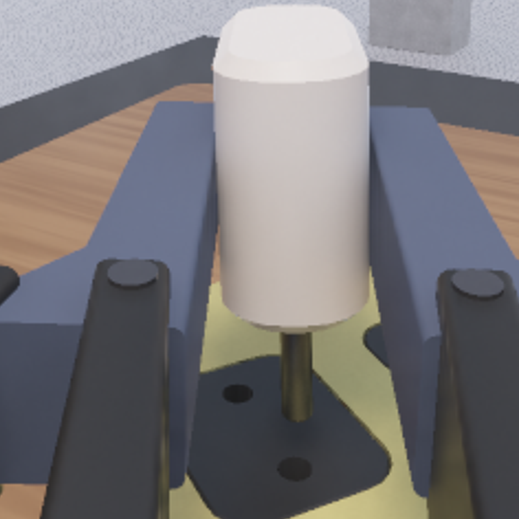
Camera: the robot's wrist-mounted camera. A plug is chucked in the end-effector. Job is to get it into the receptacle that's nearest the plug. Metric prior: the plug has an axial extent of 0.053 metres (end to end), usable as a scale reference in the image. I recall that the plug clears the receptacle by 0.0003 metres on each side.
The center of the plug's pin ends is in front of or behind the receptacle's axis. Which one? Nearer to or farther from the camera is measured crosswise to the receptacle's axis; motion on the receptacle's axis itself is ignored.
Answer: behind
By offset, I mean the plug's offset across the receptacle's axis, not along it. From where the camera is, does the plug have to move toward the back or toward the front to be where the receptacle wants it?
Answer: front
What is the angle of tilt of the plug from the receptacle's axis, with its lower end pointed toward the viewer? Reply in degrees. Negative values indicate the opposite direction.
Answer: 1
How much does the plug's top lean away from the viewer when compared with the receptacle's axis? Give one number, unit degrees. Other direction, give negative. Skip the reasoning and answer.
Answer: 1
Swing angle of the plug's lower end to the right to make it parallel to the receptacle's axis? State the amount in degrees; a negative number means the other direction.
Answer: -1
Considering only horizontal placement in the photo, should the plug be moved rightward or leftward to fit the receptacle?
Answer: It should be moved leftward.
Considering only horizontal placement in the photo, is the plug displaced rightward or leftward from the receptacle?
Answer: It's displaced rightward.
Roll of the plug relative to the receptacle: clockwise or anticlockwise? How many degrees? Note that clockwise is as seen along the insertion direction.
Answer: 27° clockwise
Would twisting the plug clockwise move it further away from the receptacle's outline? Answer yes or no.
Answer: Yes
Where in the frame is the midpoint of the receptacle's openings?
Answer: (264, 428)
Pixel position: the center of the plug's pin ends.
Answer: (295, 375)
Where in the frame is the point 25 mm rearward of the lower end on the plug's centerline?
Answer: (292, 218)
